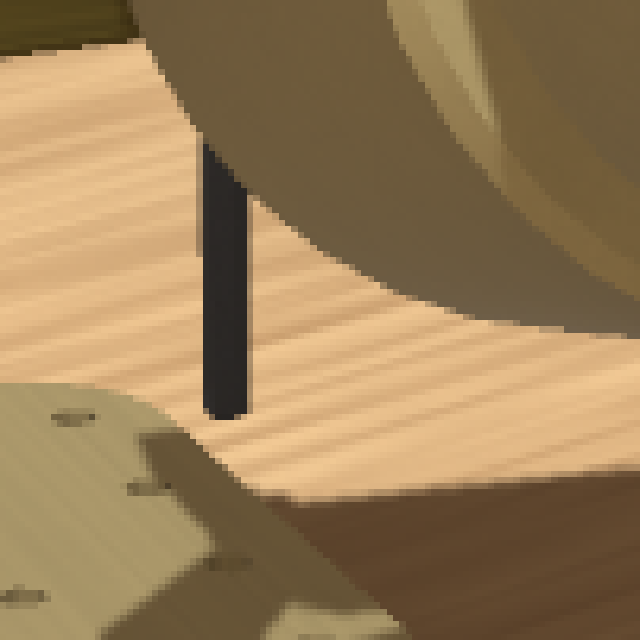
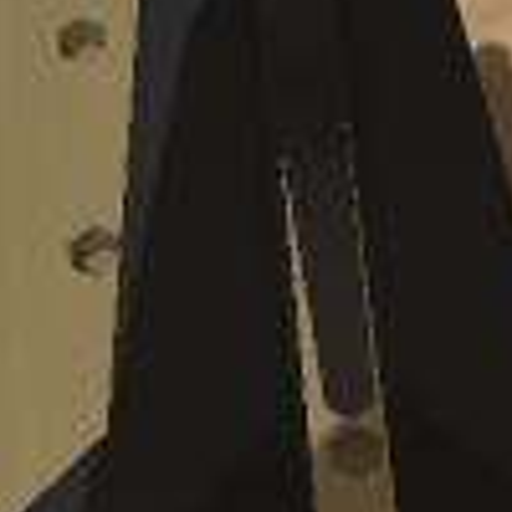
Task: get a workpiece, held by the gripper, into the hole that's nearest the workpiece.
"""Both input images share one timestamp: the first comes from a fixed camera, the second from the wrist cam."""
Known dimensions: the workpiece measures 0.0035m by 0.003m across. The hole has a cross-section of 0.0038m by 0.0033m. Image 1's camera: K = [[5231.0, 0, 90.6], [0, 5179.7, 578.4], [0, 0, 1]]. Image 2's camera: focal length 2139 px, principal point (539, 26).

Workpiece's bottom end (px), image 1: (227, 413)
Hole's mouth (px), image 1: (227, 563)
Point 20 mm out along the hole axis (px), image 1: (224, 306)
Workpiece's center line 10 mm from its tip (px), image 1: (225, 282)
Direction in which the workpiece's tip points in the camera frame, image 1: [0.02, 0.92, 0.39]
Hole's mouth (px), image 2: (355, 452)
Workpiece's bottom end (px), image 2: (349, 393)
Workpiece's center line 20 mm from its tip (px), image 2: (331, 266)
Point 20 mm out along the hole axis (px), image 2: (339, 346)
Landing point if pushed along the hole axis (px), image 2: (357, 451)
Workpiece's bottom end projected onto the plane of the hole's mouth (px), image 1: (229, 563)
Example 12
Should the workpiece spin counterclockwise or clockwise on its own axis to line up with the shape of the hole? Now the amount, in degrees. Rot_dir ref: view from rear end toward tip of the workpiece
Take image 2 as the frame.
0.0°
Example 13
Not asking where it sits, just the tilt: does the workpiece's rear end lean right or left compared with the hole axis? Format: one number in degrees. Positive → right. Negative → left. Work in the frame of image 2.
0.2
